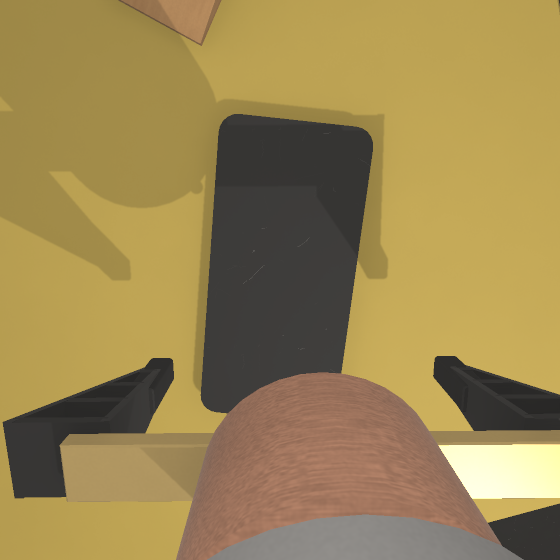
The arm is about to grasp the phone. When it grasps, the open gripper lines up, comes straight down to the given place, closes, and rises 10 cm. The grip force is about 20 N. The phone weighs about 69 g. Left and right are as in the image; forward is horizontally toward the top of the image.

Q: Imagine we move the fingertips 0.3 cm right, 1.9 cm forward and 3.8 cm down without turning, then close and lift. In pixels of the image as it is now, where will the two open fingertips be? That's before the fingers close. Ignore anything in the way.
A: (196, 300) and (413, 299)

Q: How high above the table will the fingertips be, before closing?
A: 0.5 cm

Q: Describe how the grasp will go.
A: It's held firmly, and lifts cleanly.

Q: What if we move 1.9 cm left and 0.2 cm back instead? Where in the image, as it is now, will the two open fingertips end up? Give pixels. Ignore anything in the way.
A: (127, 373) and (386, 371)

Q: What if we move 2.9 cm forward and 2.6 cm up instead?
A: (149, 320) and (468, 318)

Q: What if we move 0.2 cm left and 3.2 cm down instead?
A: (186, 341) and (405, 340)

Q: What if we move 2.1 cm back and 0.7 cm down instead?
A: (180, 407) and (423, 406)
